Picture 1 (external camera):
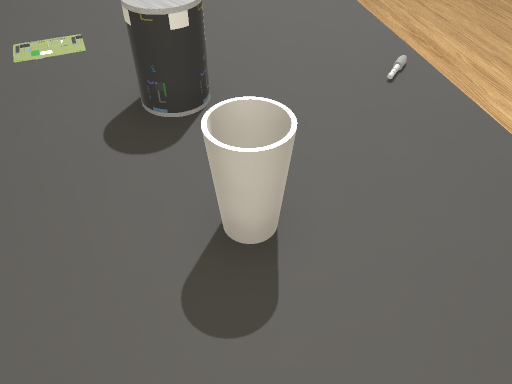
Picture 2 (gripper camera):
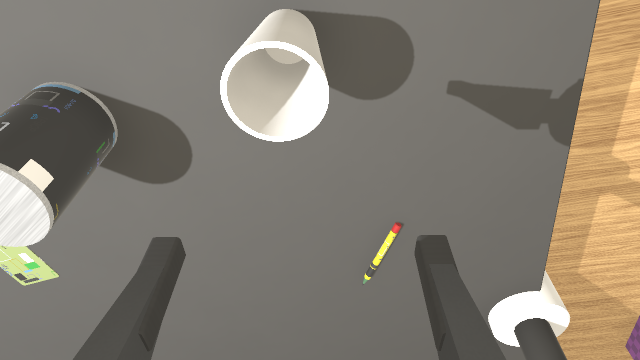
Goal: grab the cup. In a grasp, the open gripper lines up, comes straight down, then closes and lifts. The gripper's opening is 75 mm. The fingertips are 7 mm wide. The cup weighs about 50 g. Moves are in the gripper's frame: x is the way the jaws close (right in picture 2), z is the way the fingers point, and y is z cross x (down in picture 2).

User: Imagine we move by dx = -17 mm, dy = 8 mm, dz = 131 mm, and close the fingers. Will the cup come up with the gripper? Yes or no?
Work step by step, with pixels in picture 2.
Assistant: Open fingertips: (219, 94) and (345, 92)
Their height above the table: 82 mm
Way in: clear.
The fingers overlap it by 13 mm from their tips.
Width at the pads: 59 mm
Once gripped, the pads press on it head-on.
Weight: about 50 g
Center of mass: (282, 62), 5 mm horizontally from the middle of where it's gripped
The pads can hold that.
Answer: Yes

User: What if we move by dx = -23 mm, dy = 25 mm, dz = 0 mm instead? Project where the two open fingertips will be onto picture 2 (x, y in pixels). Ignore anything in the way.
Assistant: (136, 294) and (342, 293)

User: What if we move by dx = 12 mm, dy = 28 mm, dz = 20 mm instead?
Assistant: (242, 257) and (428, 256)
